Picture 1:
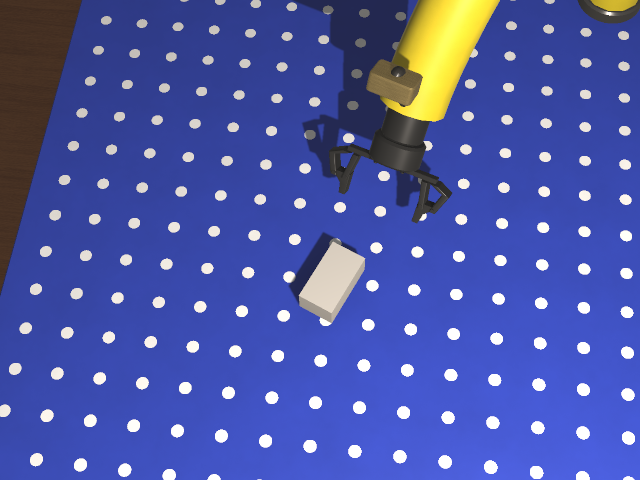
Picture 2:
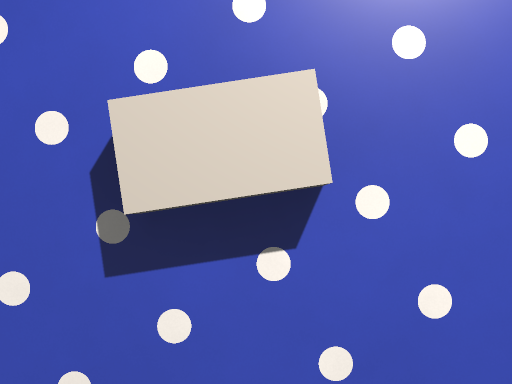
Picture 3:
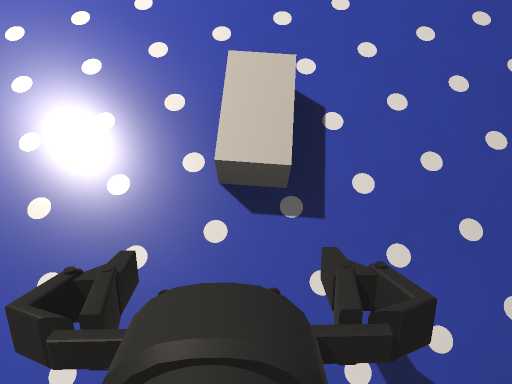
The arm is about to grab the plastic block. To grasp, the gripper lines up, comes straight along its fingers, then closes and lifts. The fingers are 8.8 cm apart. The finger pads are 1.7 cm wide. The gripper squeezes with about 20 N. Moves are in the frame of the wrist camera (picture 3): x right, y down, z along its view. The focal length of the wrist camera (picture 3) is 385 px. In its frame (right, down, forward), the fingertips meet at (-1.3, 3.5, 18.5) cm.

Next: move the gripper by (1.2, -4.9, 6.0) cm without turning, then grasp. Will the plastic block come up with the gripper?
Yes.

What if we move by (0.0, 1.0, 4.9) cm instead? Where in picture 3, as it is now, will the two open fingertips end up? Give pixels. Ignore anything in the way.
(162, 267) and (307, 265)

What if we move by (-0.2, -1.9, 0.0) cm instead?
(133, 227) and (317, 224)

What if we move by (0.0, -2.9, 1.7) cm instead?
(147, 203) and (315, 201)

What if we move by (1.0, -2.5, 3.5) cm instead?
(174, 211) and (328, 209)
